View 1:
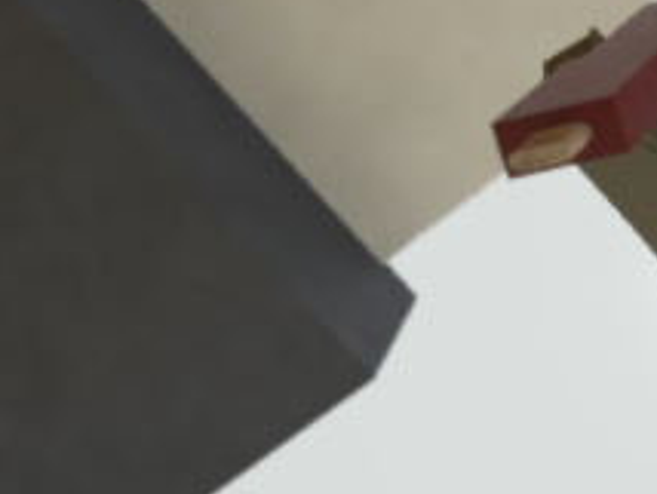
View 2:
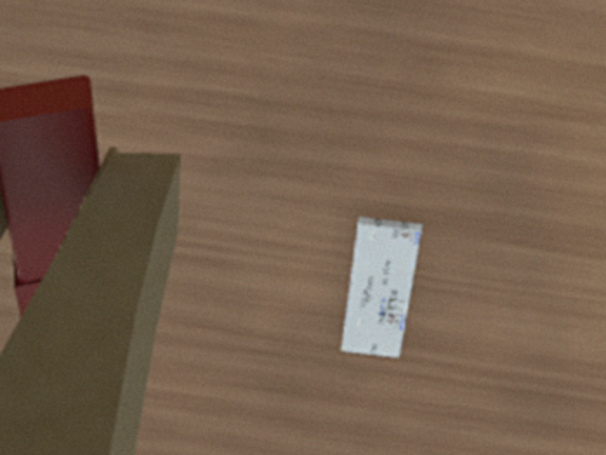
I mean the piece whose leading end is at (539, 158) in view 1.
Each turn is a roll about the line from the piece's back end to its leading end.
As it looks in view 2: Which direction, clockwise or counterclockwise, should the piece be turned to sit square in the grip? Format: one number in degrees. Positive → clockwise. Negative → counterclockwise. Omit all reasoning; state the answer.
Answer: 16
